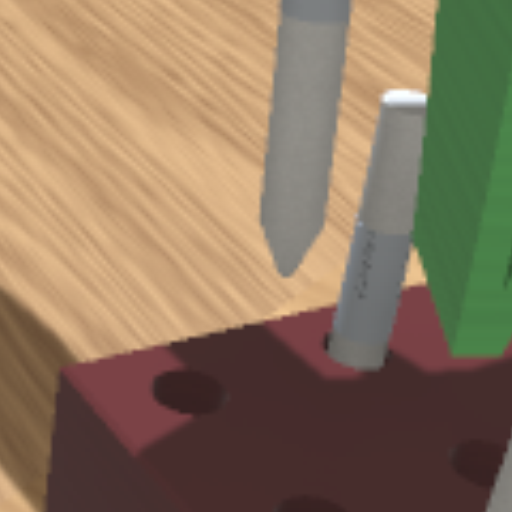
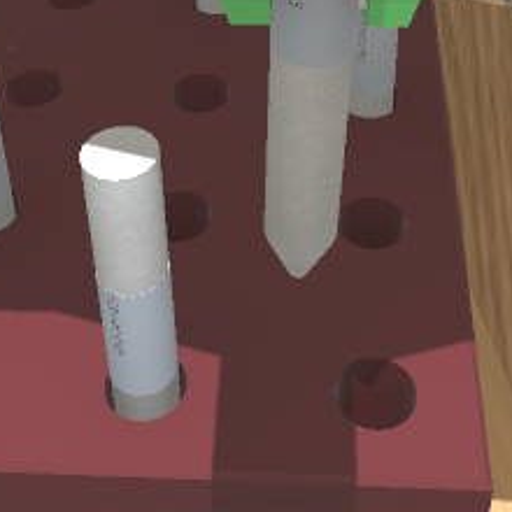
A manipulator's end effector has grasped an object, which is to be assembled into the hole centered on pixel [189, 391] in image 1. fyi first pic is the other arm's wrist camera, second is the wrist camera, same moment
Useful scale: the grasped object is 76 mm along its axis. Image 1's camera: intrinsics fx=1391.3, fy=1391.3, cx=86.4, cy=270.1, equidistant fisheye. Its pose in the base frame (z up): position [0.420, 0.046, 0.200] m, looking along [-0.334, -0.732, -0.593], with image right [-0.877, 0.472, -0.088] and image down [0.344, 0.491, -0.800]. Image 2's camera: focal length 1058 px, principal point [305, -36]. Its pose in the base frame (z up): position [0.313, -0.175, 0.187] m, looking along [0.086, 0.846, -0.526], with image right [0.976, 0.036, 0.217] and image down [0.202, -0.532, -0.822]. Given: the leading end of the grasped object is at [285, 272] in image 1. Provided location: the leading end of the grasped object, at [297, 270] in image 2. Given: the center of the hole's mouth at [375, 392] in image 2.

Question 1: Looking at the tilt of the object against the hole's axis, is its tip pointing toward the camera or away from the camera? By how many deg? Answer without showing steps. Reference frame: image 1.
Toward, 1 deg

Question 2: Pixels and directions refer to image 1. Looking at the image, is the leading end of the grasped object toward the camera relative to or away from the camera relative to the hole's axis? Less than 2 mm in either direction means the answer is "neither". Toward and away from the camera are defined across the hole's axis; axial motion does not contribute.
Away

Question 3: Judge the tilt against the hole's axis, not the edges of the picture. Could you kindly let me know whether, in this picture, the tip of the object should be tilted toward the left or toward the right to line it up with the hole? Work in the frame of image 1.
The tip should be tilted toward the left.
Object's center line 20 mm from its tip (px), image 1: [301, 141]
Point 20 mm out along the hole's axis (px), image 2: [382, 292]
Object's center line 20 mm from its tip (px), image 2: [304, 160]
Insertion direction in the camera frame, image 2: [-0.01, 0.85, 0.53]
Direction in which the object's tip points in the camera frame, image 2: [-0.04, 0.82, 0.58]
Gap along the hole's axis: 19.8 mm
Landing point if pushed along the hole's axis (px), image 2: [297, 369]
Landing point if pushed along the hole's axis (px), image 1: [262, 387]

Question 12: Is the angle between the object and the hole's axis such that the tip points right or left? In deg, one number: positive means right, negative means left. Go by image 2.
-2

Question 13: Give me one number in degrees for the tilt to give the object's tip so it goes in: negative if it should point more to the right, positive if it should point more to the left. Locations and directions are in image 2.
-2°
